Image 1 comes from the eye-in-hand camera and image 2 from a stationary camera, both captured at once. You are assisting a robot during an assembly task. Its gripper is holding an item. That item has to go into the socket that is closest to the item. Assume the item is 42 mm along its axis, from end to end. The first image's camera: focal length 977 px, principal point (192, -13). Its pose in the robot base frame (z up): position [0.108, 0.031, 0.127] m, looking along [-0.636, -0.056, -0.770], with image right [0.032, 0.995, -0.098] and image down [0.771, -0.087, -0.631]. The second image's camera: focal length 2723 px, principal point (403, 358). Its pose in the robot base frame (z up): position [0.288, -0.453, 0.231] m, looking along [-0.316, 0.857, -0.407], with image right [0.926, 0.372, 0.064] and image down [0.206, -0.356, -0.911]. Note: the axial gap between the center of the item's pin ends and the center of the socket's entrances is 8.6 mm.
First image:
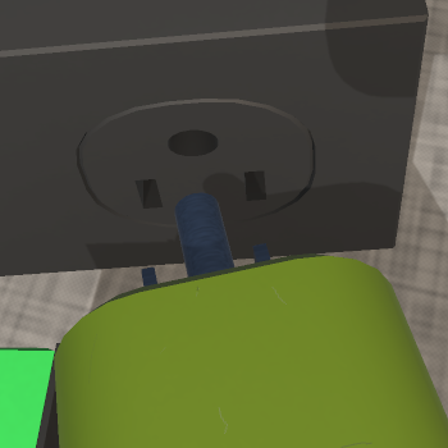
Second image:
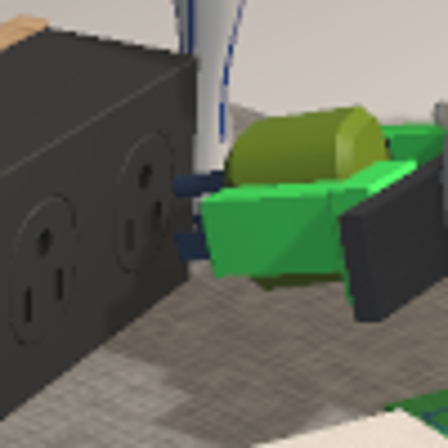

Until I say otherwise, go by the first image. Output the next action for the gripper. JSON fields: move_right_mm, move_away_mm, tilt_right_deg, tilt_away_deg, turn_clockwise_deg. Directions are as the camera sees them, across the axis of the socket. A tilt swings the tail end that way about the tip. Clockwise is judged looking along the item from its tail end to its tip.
{"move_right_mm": 0.0, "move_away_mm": -0.8, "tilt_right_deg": -8, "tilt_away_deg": 16, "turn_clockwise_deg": -1}
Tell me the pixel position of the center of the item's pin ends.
(201, 242)
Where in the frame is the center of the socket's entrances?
(198, 169)
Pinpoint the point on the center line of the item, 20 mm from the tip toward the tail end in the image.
(239, 404)
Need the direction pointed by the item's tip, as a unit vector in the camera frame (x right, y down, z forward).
[-0.17, -0.55, 0.82]
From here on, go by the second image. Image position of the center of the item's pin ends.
(181, 214)
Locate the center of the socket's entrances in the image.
(144, 203)
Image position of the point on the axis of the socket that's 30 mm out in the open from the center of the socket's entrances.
(276, 230)
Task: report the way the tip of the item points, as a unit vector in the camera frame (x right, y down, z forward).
[-0.96, 0.11, 0.27]
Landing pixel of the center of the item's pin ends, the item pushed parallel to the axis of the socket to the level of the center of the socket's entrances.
(144, 206)
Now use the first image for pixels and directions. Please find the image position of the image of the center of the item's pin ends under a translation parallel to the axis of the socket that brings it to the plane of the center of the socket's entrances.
(198, 172)
